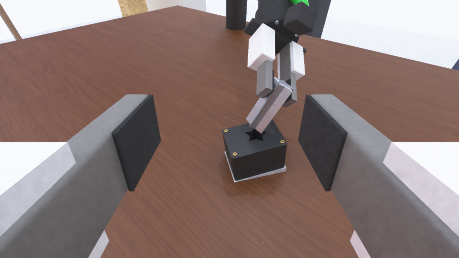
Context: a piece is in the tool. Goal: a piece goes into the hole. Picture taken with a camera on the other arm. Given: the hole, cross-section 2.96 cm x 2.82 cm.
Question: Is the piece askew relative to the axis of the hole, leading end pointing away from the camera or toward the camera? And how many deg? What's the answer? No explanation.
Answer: toward, 13°
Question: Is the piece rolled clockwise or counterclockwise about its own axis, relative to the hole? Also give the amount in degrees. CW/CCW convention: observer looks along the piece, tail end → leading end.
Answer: clockwise, 5°
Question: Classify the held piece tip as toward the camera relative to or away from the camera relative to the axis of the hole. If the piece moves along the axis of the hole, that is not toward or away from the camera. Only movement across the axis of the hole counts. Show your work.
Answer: Leading end at (254, 126), hole at (255, 134)
Gap along the axis ≈ 11.9 mm
Pushed straight in, it lands at (254, 132)
Its miss has a component of 1.9 px away from the camera
Scale that way ≈ 0.52 px/mm
Offset = 1.9 / 0.52 = 3.7 mm
Answer: away
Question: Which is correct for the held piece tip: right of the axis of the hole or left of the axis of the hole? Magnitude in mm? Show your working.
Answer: Leading end at (254, 126), hole at (255, 134)
Gap along the axis ≈ 11.9 mm
Pushed straight in, it lands at (254, 132)
Its miss has a component of 1.0 px left
Scale that way ≈ 0.75 px/mm
Offset = 1.0 / 0.75 = 1.3 mm
Answer: left, 1.3 mm
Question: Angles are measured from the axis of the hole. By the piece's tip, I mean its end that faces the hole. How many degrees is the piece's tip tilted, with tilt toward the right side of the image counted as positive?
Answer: -33°
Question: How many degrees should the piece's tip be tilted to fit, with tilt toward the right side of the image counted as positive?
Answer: 33°
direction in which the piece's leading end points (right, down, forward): [-0.47, 0.74, 0.49]
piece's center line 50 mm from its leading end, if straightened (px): (253, 94)
